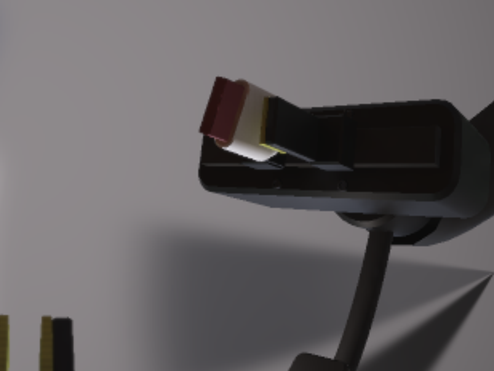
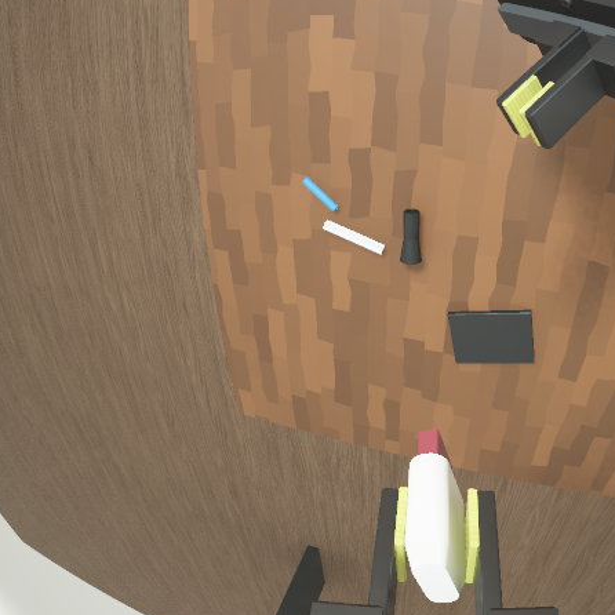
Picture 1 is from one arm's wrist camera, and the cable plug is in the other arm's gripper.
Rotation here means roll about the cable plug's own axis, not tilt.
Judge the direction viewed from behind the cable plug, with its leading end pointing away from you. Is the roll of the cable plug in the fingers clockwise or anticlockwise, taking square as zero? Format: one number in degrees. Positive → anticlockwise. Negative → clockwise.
16
